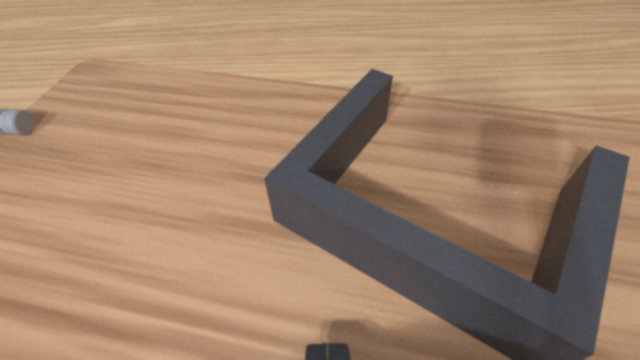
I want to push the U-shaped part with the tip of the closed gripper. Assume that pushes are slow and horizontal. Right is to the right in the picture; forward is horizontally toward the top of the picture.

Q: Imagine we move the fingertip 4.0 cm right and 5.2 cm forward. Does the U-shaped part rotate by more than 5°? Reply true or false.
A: false

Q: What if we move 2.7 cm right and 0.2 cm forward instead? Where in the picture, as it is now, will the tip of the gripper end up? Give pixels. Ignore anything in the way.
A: (397, 342)

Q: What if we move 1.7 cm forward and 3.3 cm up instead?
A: (325, 267)

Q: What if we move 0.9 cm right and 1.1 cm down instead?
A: (349, 356)
